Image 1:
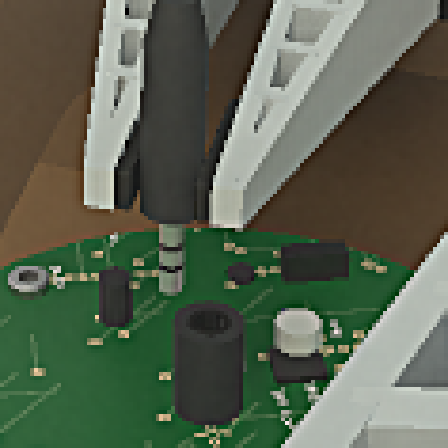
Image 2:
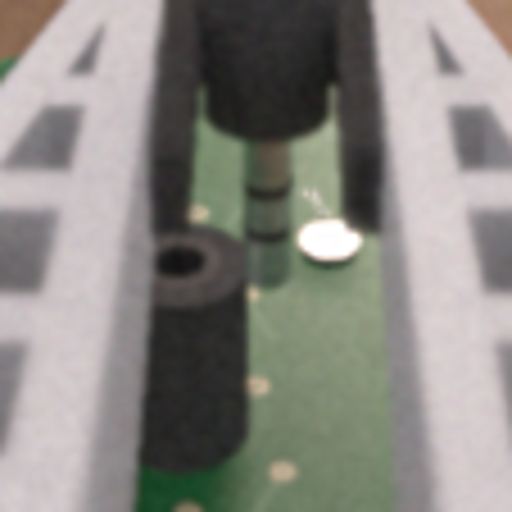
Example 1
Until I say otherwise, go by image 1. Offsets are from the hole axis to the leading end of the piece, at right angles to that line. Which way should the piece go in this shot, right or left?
It should go right.

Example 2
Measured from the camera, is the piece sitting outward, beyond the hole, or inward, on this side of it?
Outward

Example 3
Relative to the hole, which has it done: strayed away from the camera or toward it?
away
